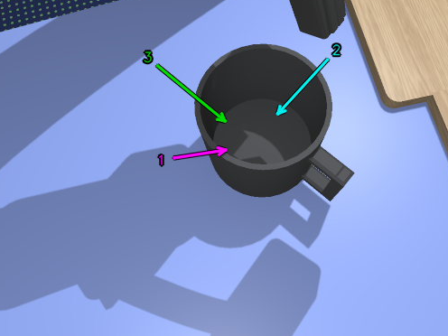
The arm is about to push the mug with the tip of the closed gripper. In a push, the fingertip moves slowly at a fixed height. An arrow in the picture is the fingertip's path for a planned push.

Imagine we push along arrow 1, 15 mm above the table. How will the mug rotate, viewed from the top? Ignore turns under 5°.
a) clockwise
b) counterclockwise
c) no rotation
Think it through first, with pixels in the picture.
The push goes from [173, 158] to [225, 150].
In the picture, it goes mostly right.
The center of mass is at [268, 134]. Projected to the push's height, it's at [267, 143].
The push's line passes through the center of mass.
Pushing right, through the center of mass, slides it with almost no turn.
Answer: c
